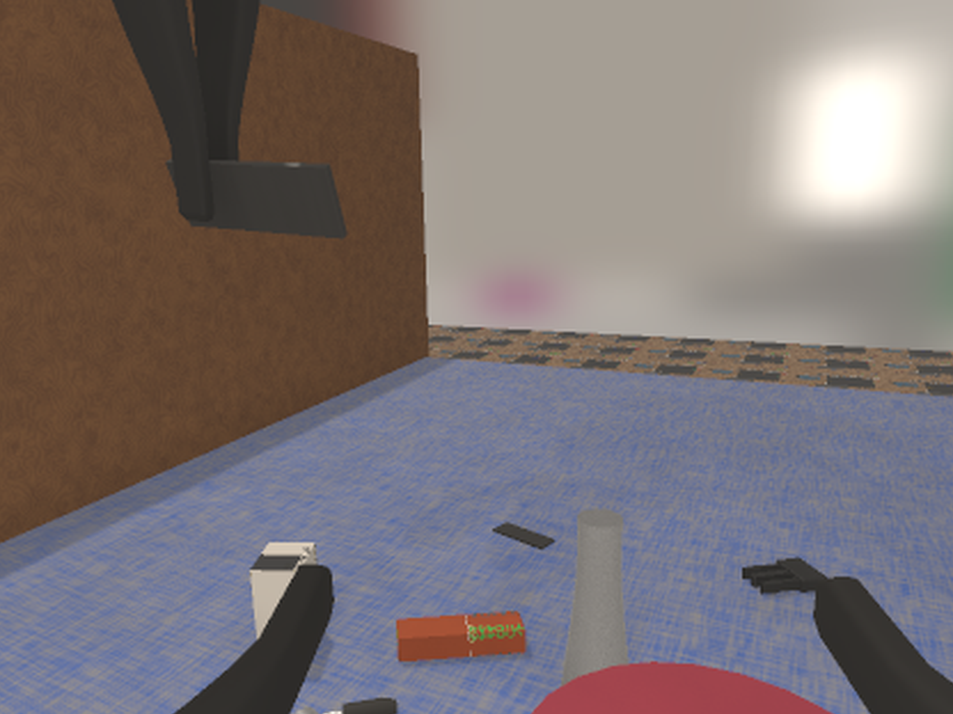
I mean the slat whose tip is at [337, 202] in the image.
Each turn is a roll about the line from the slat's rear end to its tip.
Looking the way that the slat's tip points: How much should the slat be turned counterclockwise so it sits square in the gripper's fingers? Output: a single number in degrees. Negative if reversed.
20

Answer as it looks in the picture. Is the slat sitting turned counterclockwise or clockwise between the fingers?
counterclockwise

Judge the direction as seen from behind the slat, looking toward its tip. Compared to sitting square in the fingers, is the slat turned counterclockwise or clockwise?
clockwise

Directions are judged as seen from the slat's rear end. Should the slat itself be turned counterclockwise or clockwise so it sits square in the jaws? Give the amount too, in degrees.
20° counterclockwise
